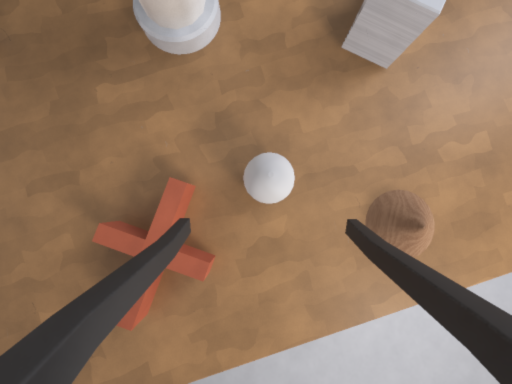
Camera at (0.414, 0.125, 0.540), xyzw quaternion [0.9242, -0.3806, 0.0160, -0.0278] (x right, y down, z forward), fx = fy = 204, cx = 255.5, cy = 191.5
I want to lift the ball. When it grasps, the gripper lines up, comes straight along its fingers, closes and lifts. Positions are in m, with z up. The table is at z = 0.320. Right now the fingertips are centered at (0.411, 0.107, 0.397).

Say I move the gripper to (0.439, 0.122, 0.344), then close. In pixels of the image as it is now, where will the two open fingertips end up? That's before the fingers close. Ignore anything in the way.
(218, 188) and (330, 189)

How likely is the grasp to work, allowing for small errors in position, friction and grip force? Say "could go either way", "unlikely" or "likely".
likely
